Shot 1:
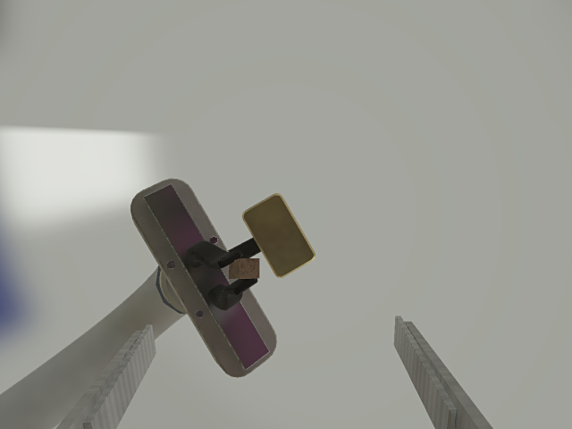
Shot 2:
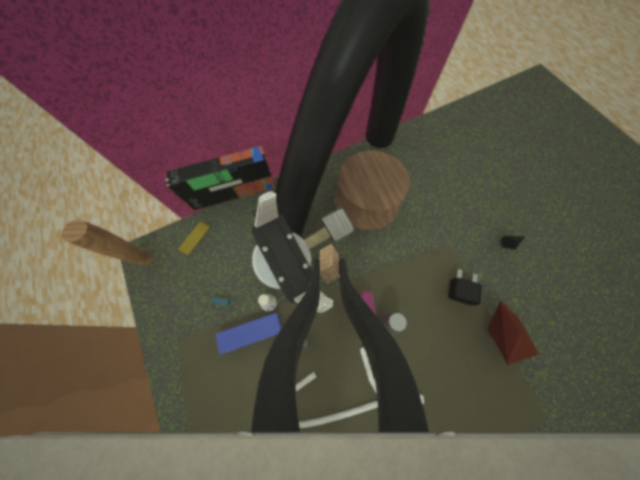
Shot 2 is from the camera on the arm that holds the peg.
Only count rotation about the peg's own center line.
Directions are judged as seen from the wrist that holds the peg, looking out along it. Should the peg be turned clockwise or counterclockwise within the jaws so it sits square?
clockwise

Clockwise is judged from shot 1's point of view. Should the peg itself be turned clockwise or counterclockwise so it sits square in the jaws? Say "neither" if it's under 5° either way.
counterclockwise
